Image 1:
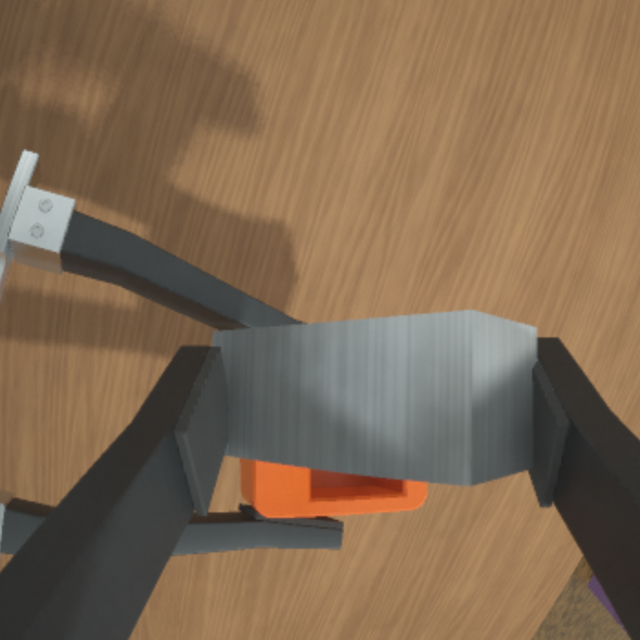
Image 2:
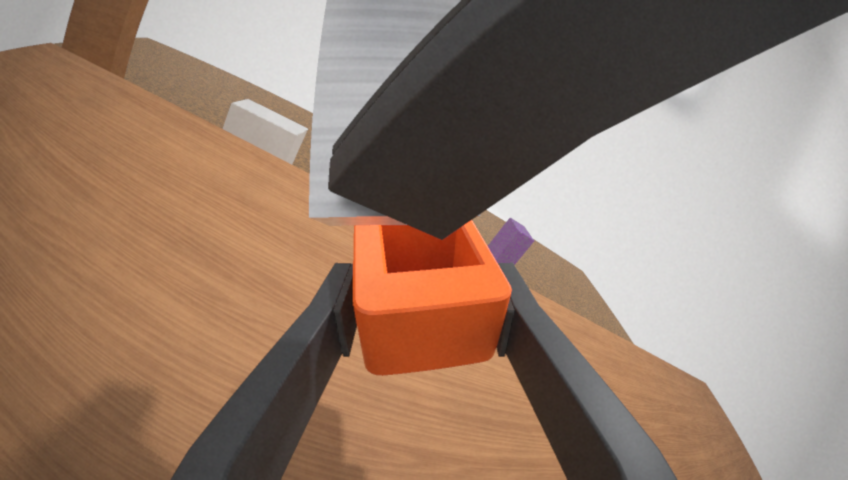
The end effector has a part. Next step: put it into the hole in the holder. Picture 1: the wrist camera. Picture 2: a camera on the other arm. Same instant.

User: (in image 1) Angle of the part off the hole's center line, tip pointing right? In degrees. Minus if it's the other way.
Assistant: -33

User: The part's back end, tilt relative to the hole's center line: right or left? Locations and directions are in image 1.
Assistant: Right
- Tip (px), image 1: (255, 394)
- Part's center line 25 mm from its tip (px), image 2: (390, 105)
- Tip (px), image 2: (390, 221)

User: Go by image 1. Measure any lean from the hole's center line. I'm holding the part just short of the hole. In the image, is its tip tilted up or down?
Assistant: Up

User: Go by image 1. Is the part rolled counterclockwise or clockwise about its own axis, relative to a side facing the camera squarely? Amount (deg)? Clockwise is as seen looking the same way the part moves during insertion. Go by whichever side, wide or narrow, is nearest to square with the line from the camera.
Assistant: 0 degrees
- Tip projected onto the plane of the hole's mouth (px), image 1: (240, 398)

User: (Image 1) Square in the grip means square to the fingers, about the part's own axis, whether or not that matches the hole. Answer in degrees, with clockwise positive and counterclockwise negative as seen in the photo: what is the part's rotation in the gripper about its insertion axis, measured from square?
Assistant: +4°

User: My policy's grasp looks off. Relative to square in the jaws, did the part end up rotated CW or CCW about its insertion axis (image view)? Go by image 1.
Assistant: CW

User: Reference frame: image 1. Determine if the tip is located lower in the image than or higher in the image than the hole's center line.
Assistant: Higher

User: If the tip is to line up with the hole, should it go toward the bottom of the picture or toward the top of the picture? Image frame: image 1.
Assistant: Down
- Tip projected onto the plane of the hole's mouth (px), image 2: (395, 321)
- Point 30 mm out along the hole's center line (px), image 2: (429, 158)
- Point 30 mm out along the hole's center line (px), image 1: (395, 451)
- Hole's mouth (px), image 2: (426, 241)
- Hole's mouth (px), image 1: (358, 448)
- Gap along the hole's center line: 29.1 mm
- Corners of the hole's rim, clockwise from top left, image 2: (380, 222), (457, 217), (481, 263), (386, 271)

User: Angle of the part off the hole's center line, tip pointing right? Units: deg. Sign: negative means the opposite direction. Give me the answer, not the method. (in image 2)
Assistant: 1

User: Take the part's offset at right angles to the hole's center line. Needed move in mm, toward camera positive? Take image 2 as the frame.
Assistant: -37.9 mm

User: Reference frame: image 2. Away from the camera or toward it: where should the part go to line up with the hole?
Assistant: Away from it
